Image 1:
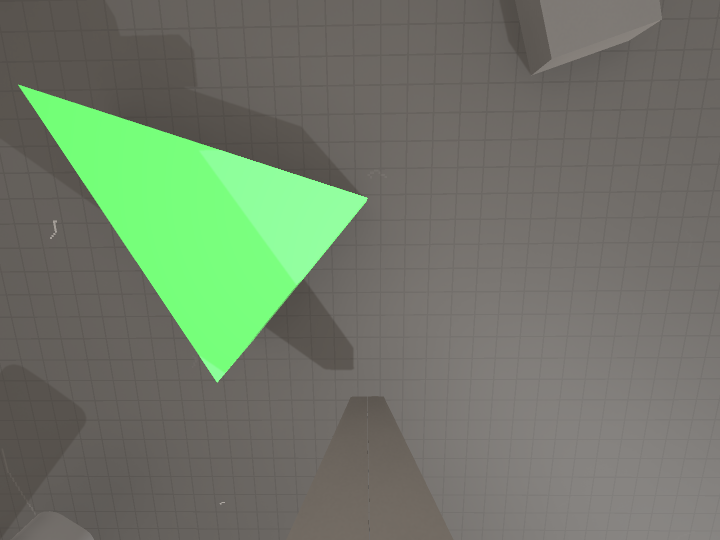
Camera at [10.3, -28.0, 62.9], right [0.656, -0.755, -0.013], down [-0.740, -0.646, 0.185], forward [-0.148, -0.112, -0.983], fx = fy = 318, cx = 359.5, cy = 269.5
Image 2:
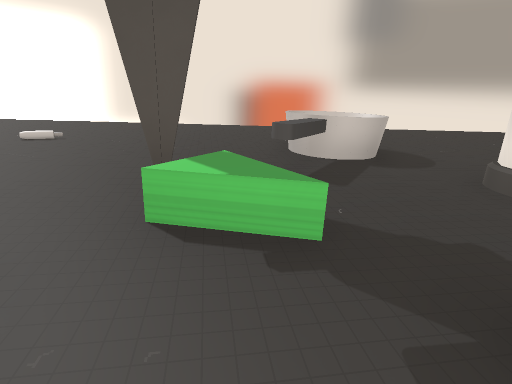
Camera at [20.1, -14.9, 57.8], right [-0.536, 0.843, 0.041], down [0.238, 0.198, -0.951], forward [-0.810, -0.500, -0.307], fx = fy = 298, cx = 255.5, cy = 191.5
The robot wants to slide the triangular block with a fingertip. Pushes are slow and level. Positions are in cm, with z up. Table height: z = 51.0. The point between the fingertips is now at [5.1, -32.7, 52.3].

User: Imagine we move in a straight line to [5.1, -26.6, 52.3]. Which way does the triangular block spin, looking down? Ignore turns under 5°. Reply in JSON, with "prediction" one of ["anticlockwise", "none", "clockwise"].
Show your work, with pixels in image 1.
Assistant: The push goes from [367, 405] to [234, 296].
In image 1, it goes mostly left.
The center of mass is at [227, 227].
The push's line passes below the center of mass.
Pushing left, below the center of mass, turns it clockwise.
Answer: {"prediction": "clockwise"}

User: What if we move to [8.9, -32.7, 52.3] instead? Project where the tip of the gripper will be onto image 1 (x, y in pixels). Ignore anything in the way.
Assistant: [440, 330]

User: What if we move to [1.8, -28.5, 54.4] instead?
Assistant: [193, 436]

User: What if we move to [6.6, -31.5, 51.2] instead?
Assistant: [369, 341]

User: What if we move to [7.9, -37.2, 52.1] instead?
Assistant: [507, 421]

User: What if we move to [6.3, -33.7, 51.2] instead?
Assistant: [404, 382]

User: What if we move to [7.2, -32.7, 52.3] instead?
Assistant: [405, 365]
